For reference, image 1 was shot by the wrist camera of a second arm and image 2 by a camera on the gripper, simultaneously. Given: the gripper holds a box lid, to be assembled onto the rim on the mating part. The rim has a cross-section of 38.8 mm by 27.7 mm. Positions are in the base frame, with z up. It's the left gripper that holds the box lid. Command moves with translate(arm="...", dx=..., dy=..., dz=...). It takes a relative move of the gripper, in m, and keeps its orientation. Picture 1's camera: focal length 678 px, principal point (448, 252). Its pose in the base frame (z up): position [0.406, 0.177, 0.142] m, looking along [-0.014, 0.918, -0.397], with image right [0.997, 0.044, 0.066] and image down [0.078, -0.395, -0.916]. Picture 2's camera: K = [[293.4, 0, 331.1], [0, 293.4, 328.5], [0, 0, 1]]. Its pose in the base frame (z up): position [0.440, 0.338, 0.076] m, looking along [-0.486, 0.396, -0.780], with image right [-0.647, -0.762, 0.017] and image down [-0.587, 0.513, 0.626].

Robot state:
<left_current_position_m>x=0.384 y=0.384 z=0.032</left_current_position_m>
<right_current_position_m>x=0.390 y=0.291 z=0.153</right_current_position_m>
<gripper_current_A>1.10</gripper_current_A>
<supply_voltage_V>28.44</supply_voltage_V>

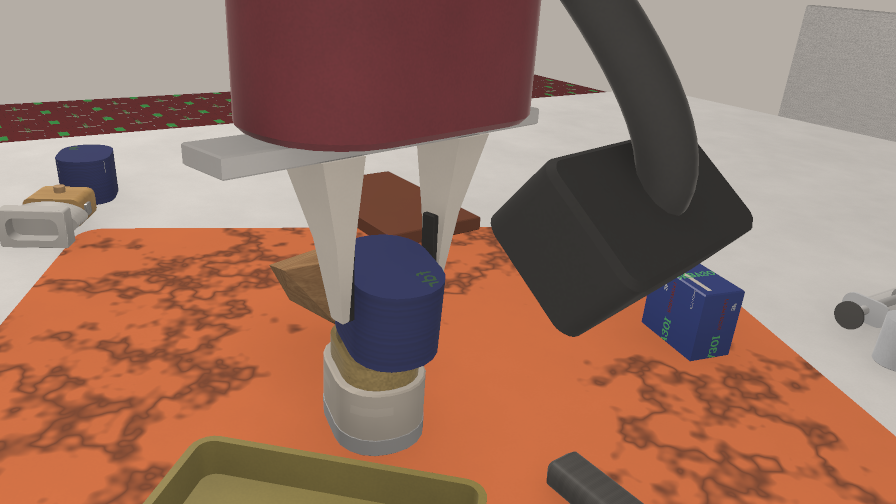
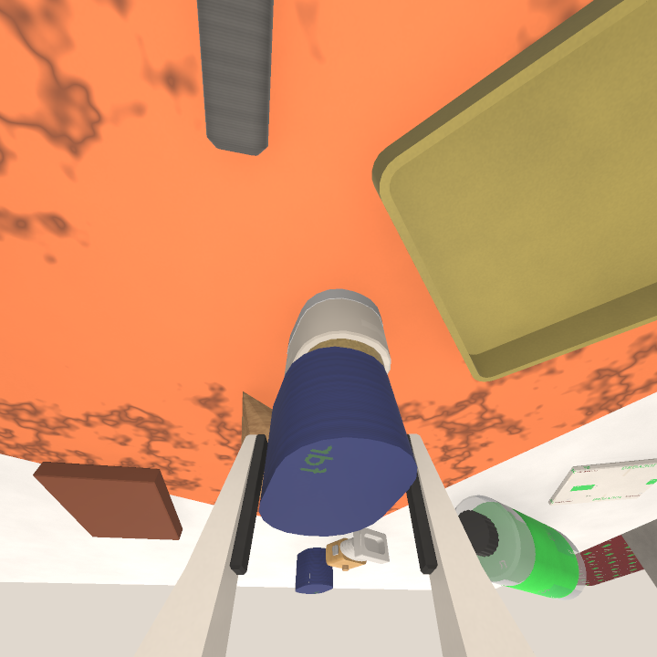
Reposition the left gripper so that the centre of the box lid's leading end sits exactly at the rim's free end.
translate(arm="left", dx=-0.004, dy=0.000, dz=-0.003)
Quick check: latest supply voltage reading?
28.44 V
